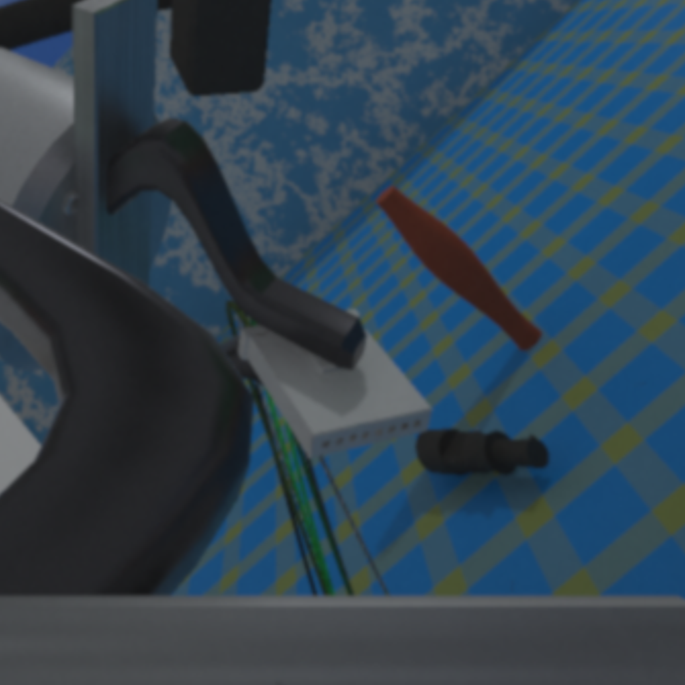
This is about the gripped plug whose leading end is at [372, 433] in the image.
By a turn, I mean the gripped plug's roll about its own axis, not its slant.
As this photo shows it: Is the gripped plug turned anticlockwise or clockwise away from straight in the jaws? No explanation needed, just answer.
clockwise
